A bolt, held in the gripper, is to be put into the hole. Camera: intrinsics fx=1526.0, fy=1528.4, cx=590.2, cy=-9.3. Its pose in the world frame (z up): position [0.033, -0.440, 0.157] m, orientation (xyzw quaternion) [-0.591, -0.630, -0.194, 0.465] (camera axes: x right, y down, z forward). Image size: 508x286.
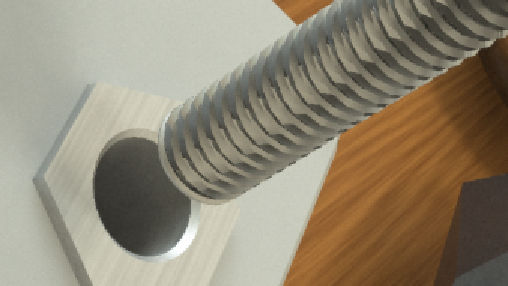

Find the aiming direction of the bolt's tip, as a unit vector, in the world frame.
[0.13, 0.09, -0.99]
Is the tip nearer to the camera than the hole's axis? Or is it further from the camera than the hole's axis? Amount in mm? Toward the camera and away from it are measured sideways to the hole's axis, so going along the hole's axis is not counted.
nearer, 3 mm
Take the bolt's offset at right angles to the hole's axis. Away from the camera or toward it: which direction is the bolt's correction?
Away from the camera.
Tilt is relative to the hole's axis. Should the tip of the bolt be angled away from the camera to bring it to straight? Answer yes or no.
no
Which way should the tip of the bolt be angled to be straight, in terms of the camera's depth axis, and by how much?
Toward the camera, 2°
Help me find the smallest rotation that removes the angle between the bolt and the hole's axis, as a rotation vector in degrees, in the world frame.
[-5, 7, 0]
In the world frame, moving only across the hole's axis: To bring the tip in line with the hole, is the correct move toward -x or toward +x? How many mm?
+x, 1 mm
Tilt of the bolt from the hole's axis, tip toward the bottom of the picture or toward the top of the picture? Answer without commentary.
down
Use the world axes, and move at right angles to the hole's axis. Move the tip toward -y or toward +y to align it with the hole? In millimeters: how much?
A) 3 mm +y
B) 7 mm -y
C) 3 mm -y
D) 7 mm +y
A
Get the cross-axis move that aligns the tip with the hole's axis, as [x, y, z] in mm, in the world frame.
[0.5, 3.1, 0.0]
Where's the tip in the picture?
(201, 156)
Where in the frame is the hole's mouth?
(148, 194)
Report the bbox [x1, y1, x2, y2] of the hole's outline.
[99, 135, 195, 255]
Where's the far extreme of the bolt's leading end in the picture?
(238, 142)
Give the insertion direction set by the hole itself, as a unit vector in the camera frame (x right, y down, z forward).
[-0.82, 0.30, 0.49]
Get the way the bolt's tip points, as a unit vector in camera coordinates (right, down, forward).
[-0.74, 0.44, 0.51]
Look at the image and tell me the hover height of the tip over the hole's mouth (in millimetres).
11 mm
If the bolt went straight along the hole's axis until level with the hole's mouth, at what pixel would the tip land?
(121, 185)
